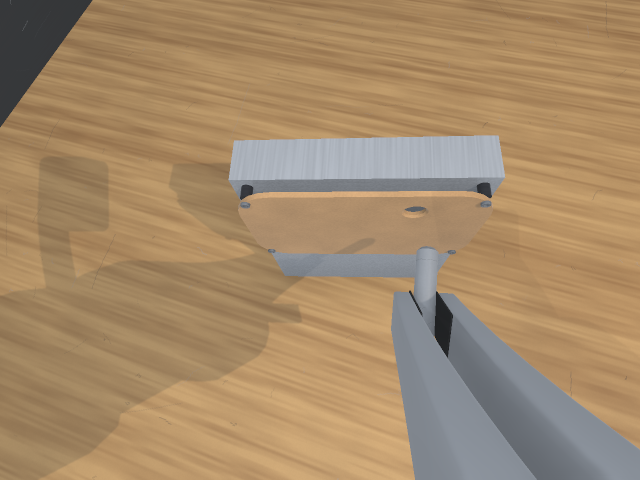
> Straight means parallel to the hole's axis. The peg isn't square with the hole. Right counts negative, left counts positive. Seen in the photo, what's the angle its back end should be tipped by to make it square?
-7°
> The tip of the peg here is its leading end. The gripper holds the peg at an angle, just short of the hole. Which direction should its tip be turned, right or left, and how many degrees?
Left, 7 degrees
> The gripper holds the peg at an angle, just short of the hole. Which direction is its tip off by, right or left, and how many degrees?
Right, 7 degrees
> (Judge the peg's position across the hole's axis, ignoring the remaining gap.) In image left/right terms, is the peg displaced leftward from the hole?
No
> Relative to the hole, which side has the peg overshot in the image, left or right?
Right
